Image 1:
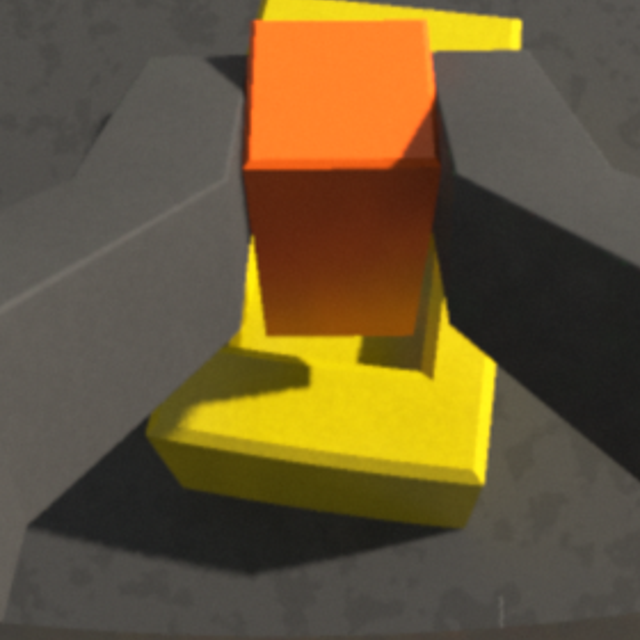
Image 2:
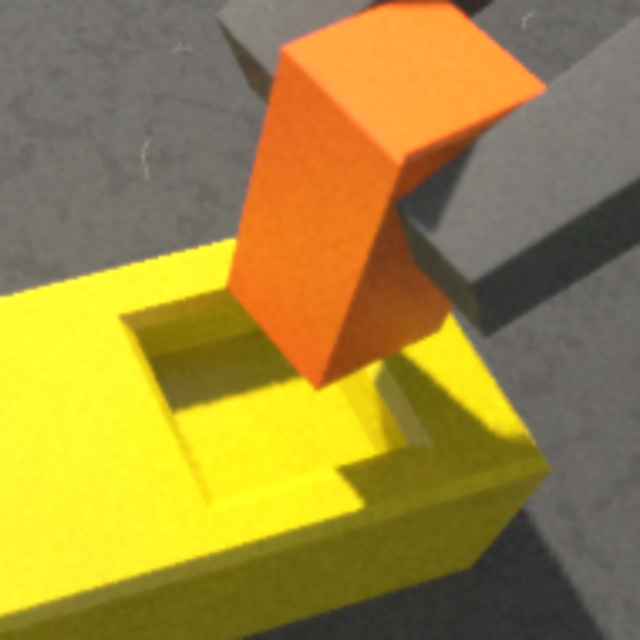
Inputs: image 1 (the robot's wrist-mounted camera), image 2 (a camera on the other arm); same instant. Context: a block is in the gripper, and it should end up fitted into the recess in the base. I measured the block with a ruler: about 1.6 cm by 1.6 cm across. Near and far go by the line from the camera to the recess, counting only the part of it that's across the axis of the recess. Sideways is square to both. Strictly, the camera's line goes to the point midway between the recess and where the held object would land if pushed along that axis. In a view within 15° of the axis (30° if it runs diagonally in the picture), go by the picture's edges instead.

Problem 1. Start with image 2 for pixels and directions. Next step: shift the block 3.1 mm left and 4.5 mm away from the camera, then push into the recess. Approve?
No. That move goes the wrong way. Swing the block's back end 3° right, pivoting on its lower end. Roll it 10° clockwise, as seen from its back end. Move the block 3.1 mm left and 4.5 mm toward the camera. Then guide it straight in.
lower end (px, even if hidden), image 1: (338, 274)
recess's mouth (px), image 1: (338, 268)
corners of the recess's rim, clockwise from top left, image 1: (264, 178), (442, 199), (421, 367), (227, 340)
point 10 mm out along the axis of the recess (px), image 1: (335, 230)
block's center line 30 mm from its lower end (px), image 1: (340, 117)
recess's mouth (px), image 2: (270, 378)
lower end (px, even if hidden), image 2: (330, 310)
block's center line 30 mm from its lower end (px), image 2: (403, 105)
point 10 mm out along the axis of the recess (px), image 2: (290, 327)
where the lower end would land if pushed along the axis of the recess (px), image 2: (309, 359)
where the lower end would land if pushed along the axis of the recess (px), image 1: (340, 308)

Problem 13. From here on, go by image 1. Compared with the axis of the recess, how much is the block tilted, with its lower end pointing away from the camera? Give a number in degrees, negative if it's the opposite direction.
-1

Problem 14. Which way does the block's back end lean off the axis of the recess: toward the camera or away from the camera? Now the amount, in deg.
away, 1°
